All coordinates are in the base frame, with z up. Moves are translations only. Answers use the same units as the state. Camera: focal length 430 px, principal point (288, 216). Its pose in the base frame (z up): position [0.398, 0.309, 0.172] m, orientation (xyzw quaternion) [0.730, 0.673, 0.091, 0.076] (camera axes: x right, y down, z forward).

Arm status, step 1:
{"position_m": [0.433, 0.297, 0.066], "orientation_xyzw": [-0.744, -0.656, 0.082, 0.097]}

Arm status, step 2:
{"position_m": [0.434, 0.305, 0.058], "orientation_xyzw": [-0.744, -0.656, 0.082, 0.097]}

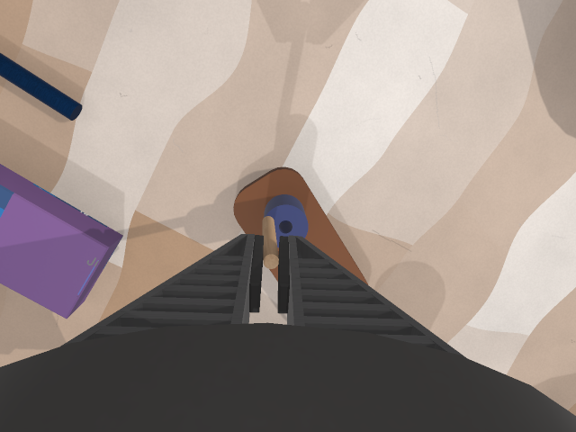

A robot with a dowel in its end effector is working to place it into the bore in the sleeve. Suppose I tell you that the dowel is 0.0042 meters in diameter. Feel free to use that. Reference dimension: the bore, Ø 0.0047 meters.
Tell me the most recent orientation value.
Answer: [-0.744, -0.656, 0.082, 0.097]
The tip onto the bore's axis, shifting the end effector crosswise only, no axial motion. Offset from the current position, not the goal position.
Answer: [0.002, 0.006, 0.000]
